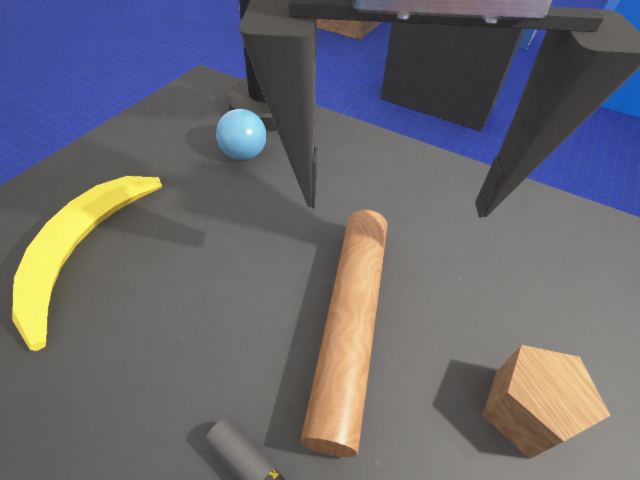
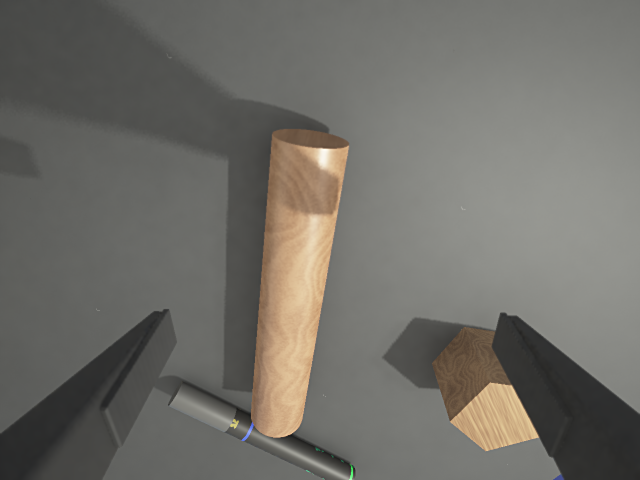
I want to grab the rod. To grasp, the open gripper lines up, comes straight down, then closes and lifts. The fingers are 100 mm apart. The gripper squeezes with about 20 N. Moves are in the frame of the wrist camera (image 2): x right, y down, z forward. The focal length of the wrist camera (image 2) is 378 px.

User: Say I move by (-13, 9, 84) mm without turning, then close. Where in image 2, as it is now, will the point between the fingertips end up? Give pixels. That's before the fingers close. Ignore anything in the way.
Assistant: (302, 307)

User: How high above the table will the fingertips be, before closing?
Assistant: 12 mm

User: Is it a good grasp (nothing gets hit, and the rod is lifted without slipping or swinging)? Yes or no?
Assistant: Yes
